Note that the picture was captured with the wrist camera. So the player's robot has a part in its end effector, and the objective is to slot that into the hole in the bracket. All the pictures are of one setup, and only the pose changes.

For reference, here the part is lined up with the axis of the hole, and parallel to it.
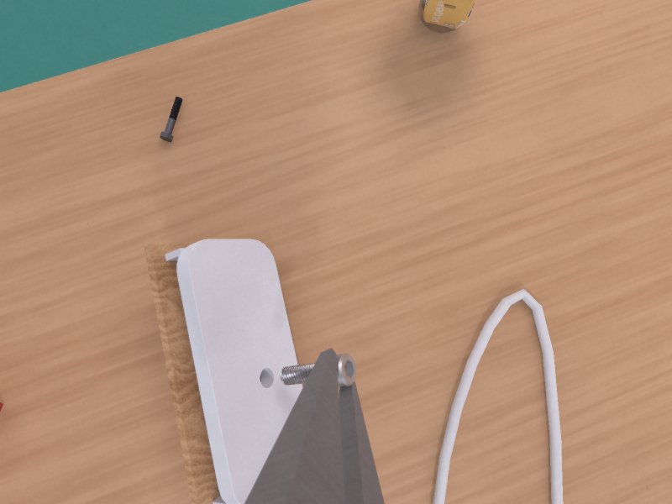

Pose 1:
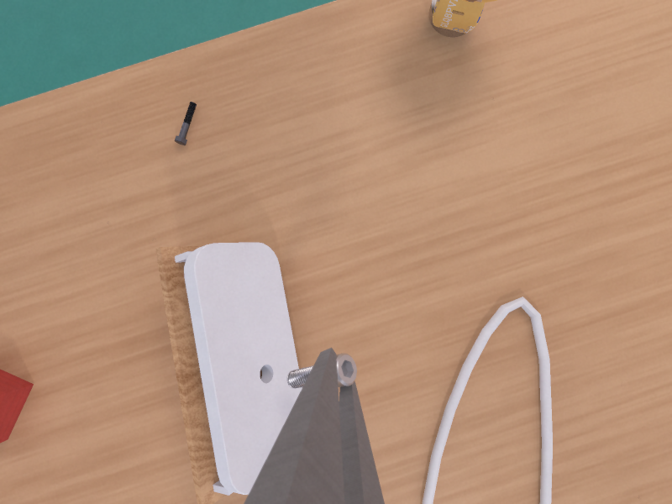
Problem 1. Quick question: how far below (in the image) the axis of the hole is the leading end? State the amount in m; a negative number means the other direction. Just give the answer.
0.003
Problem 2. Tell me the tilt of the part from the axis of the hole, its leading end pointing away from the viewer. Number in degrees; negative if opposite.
6.8
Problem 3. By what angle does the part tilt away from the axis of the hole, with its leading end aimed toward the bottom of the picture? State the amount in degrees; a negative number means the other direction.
6.2
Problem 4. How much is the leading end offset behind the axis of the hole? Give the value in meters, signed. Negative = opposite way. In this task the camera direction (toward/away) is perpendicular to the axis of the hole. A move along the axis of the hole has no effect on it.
-0.002
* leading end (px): (293, 379)
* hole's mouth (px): (266, 373)
